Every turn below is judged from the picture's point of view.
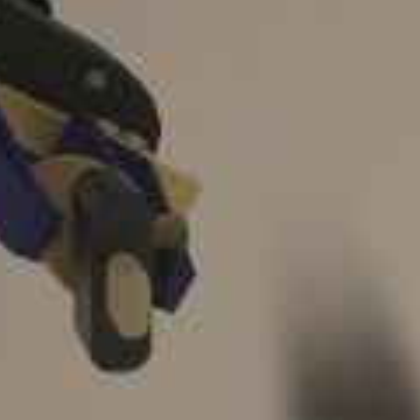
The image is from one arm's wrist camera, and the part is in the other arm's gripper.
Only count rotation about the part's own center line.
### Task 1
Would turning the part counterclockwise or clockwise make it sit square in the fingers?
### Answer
Clockwise

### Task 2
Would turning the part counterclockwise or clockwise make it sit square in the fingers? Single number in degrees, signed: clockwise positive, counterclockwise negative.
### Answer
28
